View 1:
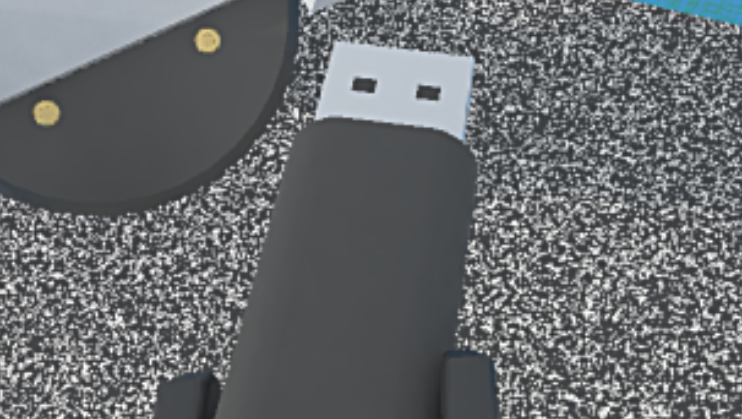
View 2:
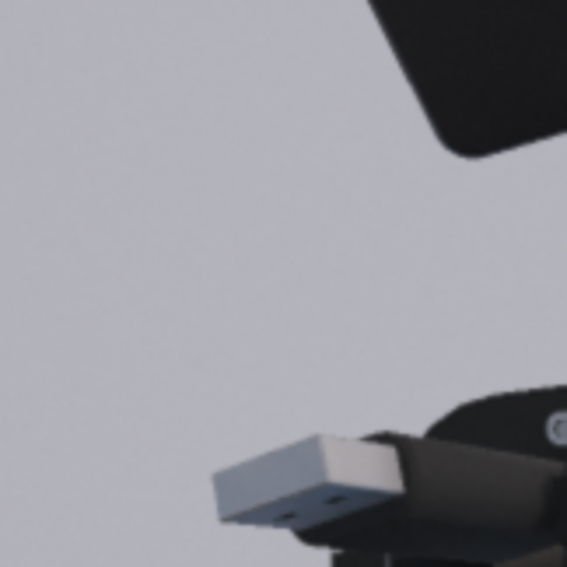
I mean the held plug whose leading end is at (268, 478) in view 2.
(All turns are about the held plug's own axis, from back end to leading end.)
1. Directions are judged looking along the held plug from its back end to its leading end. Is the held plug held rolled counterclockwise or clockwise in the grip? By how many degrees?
10° clockwise
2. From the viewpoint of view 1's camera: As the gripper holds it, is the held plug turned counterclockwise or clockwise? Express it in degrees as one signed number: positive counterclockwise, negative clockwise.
-10
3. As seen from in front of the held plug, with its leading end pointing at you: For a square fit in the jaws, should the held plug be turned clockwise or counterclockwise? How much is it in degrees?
10° clockwise
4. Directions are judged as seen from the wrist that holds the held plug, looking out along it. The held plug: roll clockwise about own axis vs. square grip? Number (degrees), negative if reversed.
10
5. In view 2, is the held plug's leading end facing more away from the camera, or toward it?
Toward
